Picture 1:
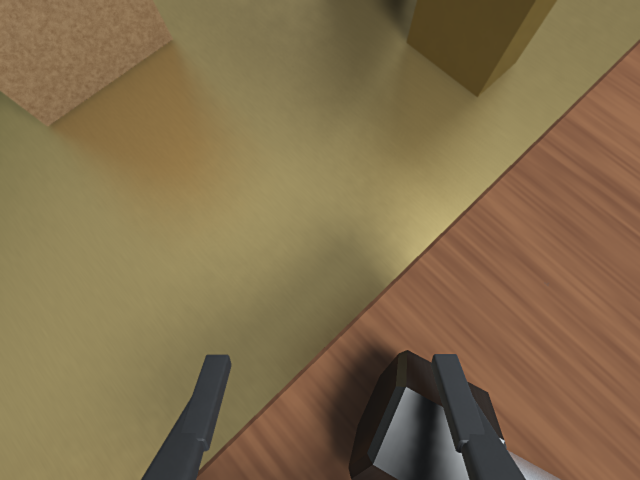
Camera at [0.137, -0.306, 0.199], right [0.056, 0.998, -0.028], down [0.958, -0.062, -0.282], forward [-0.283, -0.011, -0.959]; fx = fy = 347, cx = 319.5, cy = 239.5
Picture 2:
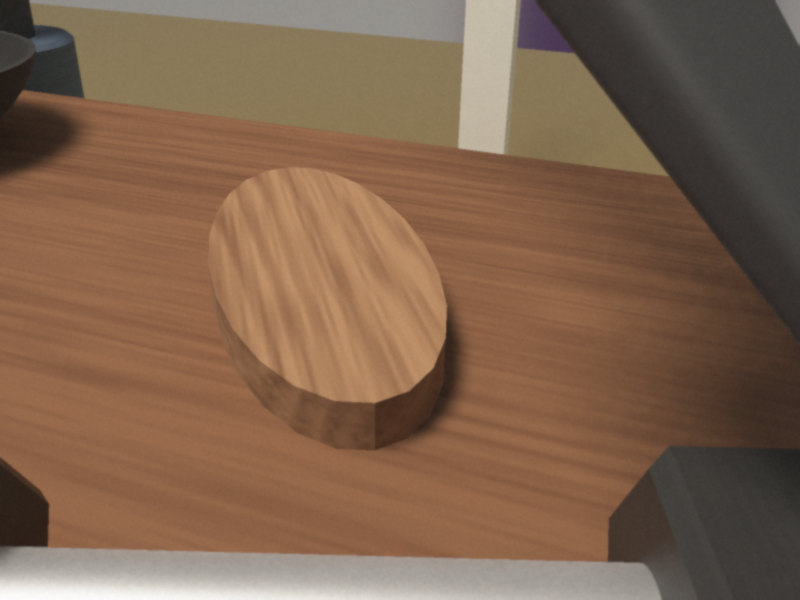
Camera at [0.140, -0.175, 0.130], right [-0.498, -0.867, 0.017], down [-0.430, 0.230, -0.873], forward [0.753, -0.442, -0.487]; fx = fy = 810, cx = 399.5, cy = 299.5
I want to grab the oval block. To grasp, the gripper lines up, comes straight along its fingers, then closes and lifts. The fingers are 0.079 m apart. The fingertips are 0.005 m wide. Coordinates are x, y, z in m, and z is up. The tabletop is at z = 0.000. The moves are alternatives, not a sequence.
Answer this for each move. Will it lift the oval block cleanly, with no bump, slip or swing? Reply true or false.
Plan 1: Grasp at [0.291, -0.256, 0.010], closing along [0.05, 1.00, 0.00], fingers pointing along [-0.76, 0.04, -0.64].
false
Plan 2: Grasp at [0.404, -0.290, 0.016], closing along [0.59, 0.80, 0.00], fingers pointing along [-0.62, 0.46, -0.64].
false
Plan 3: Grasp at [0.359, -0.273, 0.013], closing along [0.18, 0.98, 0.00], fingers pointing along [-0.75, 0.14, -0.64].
true
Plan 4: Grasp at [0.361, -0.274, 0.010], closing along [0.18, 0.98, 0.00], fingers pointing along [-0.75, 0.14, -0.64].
true
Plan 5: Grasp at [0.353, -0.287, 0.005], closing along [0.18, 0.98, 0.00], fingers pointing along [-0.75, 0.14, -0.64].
false
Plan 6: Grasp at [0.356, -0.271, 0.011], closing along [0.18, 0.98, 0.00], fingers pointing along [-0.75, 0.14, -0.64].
true
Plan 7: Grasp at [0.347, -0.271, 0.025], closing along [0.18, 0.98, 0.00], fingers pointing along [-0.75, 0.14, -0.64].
false
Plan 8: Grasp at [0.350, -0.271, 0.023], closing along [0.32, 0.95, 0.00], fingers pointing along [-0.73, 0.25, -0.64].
false
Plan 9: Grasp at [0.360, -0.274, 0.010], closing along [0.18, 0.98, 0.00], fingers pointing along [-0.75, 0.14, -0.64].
true
